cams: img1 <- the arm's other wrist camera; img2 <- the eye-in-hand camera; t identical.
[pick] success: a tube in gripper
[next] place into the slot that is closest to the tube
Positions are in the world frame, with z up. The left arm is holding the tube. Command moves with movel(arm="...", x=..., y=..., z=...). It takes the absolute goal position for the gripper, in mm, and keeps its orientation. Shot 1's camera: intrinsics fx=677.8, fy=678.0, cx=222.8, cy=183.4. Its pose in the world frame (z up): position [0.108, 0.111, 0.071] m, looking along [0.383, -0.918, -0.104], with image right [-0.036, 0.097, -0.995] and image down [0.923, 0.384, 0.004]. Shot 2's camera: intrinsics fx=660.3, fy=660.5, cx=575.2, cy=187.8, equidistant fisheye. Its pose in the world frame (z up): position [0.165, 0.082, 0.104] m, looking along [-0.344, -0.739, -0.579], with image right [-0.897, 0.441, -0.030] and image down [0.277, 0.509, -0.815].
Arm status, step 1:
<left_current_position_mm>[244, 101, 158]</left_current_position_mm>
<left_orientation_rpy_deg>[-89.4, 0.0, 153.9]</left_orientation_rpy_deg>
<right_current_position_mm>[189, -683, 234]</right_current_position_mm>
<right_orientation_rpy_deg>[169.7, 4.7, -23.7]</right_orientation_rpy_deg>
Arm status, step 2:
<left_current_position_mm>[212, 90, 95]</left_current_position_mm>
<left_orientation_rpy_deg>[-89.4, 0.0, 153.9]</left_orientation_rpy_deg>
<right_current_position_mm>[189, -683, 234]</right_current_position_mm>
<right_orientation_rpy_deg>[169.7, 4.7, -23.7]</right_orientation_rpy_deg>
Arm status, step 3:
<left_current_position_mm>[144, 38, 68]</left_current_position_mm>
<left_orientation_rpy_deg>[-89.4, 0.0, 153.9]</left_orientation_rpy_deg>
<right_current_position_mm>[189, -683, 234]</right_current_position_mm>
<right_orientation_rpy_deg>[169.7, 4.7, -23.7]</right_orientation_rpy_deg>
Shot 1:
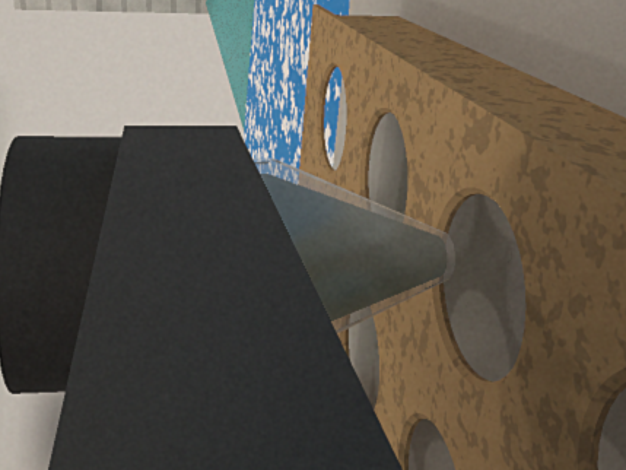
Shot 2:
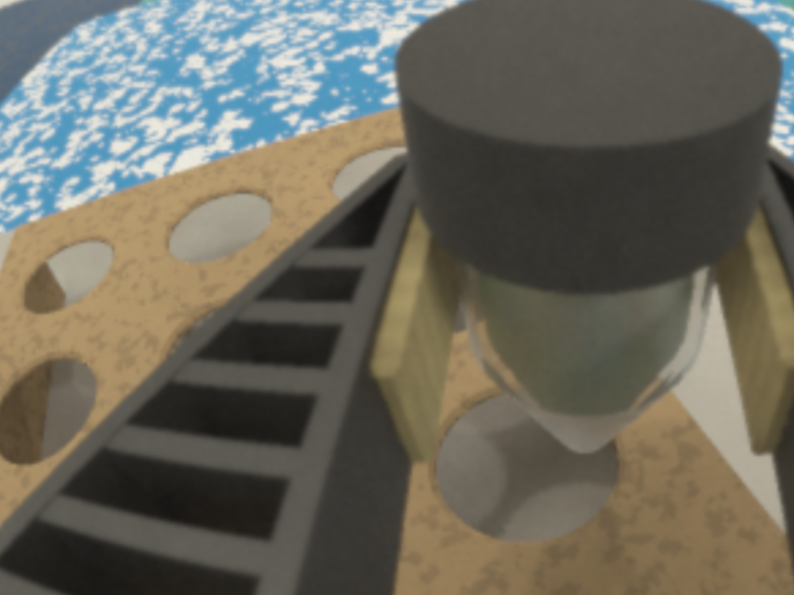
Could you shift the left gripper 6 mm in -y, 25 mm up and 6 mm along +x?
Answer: movel(arm="left", x=150, y=32, z=93)
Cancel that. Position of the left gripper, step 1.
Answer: [244, 101, 158]
